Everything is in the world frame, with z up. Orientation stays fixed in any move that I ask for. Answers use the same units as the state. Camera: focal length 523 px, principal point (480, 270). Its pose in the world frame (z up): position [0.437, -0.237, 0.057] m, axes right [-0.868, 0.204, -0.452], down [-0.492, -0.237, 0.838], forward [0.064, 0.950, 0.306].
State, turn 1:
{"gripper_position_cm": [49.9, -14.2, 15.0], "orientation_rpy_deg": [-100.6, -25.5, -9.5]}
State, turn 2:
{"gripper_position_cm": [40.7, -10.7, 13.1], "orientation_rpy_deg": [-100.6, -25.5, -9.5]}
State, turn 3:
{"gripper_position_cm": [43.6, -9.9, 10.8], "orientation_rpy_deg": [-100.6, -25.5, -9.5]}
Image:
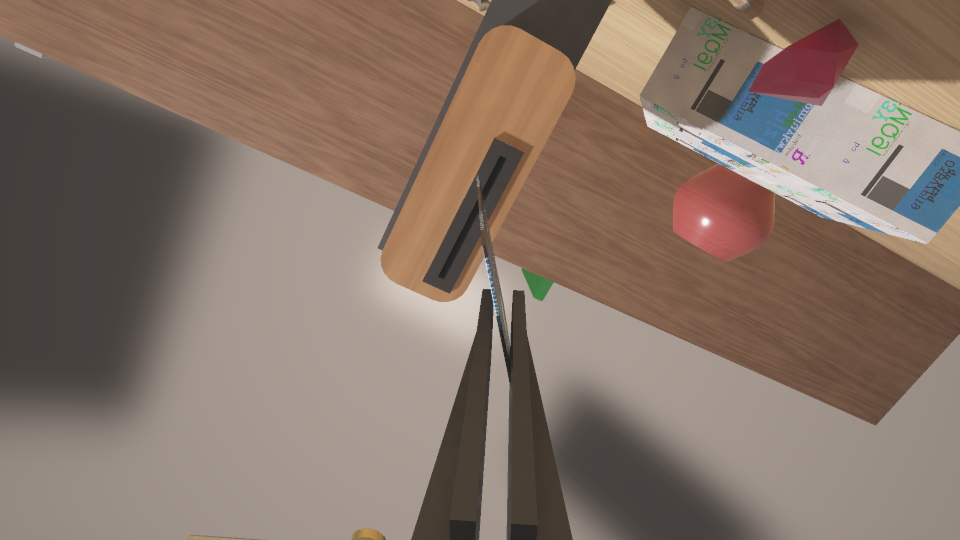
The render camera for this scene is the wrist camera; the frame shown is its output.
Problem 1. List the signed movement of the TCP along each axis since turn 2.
[2.9, 0.8, -2.3]
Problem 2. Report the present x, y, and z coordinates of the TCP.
[43.6, -9.9, 10.8]
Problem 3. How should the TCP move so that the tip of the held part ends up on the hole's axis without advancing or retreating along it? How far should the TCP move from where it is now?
[0.9, -0.2, -0.2]
